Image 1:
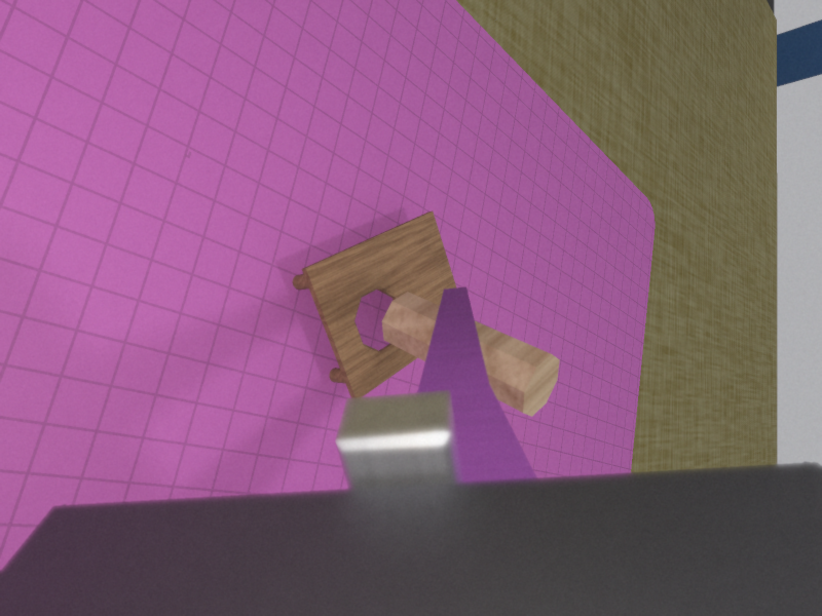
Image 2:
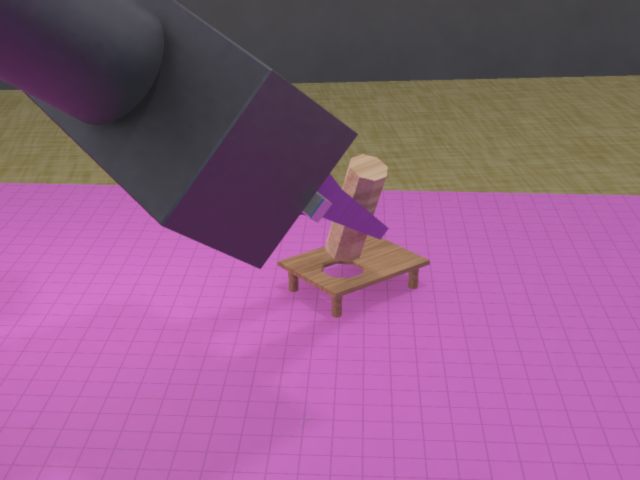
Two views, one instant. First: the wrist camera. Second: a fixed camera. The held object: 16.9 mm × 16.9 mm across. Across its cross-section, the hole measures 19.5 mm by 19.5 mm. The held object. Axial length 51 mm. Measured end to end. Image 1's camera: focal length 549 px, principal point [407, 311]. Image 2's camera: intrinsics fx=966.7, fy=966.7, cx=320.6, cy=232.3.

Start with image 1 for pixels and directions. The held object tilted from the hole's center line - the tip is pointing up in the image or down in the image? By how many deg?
22° up

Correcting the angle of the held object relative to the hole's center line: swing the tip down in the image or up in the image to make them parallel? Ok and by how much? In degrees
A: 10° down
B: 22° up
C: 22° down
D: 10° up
C

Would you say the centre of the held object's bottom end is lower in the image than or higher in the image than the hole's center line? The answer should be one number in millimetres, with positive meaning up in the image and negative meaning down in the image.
0.1

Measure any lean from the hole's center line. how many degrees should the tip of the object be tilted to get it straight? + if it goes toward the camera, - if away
-7°

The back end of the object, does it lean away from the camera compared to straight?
Yes

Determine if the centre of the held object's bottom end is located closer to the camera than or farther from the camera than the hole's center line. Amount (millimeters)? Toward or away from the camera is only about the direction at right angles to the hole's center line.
0.1 mm closer
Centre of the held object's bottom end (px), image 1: [401, 318]
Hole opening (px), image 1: [381, 319]
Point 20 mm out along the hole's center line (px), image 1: [423, 318]
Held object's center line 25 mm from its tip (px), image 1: [463, 348]
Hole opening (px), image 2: [343, 268]
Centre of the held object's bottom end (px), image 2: [343, 248]
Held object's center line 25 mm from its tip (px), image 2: [355, 210]
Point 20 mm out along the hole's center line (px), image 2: [343, 230]
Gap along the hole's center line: 10.2 mm
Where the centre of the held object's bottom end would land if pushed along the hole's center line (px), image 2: [342, 268]
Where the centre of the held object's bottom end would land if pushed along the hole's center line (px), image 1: [380, 319]
